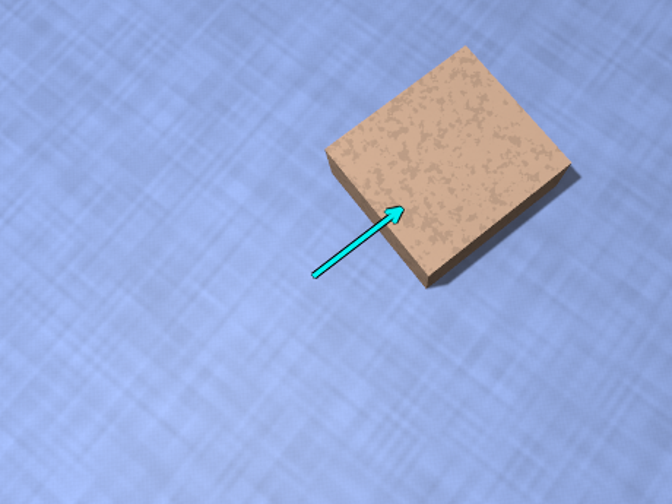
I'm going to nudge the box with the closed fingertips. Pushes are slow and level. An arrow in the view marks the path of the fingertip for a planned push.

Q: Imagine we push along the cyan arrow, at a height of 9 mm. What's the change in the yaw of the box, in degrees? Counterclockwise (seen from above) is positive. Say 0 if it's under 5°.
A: 0
